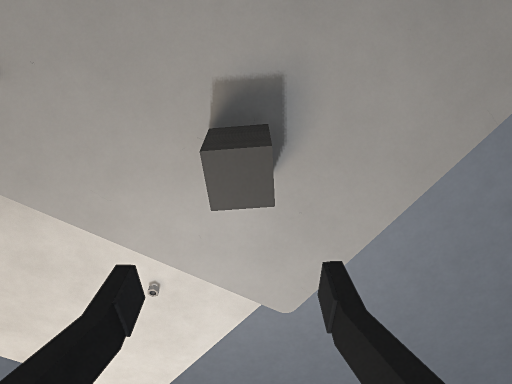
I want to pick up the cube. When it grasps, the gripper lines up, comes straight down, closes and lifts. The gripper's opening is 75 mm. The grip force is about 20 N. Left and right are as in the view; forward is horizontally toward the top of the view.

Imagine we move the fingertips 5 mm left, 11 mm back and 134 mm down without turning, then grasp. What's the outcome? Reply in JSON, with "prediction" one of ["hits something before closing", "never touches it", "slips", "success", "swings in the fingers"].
{"prediction": "success"}

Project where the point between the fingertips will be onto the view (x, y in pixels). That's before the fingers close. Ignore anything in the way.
(235, 166)
